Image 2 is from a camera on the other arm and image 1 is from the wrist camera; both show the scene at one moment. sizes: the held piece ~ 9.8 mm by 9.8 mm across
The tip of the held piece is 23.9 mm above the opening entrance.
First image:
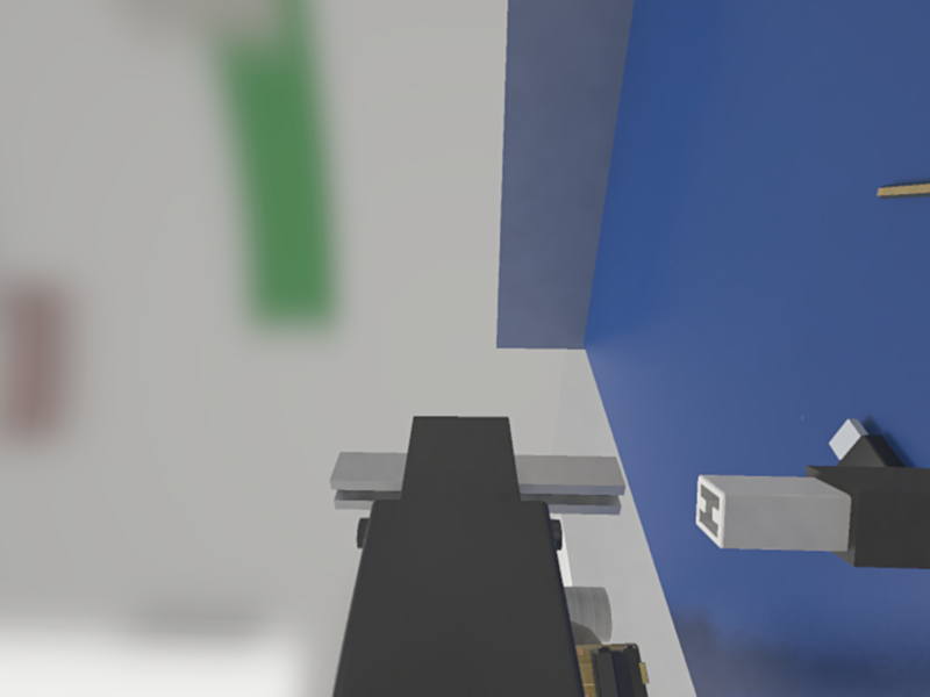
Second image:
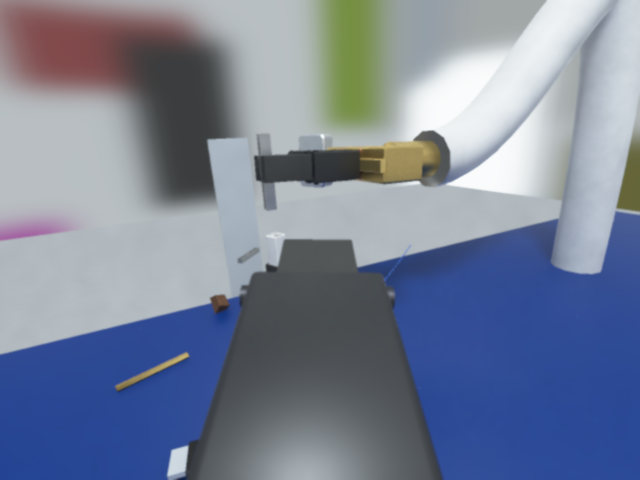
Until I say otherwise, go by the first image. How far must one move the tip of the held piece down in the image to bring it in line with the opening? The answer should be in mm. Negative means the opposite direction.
+5
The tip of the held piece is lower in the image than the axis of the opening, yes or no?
No
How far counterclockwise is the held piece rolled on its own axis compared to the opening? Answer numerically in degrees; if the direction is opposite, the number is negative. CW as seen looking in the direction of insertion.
-26
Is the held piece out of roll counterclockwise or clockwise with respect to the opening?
Clockwise
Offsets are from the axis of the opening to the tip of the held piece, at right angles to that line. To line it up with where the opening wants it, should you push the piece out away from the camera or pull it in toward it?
Push out
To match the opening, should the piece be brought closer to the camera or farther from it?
Farther
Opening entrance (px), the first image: [708, 509]
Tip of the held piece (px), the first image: [617, 485]
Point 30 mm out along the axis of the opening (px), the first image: [588, 506]
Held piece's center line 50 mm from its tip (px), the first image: [414, 481]
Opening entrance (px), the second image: [275, 234]
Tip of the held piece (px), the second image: [270, 209]
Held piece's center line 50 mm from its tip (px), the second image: [265, 155]
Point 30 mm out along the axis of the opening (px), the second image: [272, 204]
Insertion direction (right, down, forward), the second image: [0.05, 0.95, 0.31]
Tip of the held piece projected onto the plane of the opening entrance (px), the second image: [272, 233]
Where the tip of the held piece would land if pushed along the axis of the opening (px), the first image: [717, 487]
